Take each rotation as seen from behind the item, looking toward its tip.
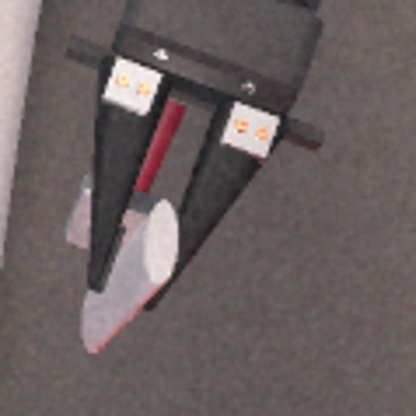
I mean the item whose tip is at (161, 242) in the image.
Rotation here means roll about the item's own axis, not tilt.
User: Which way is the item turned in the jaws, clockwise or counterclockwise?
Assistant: Clockwise
